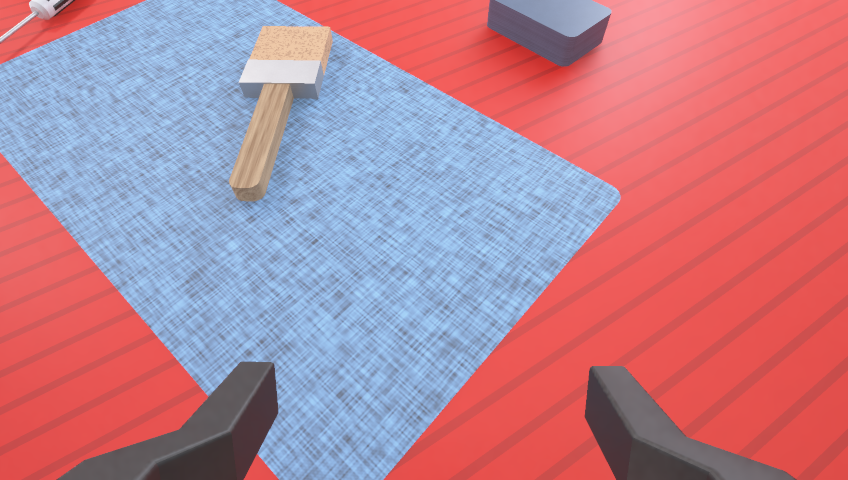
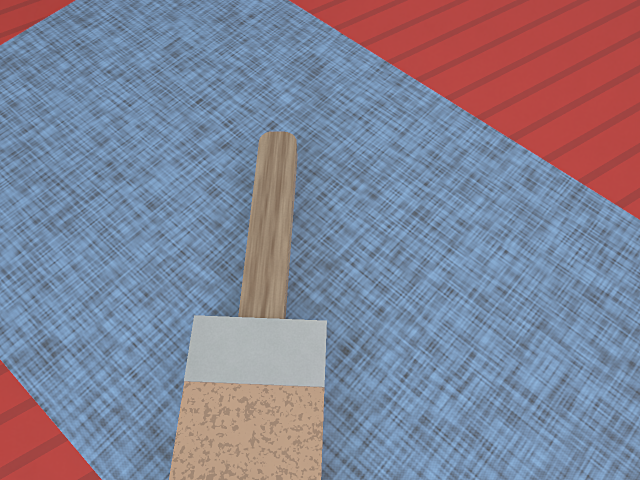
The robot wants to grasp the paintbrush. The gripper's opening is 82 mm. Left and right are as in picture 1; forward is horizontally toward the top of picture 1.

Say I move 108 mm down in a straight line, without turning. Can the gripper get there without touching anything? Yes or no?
No
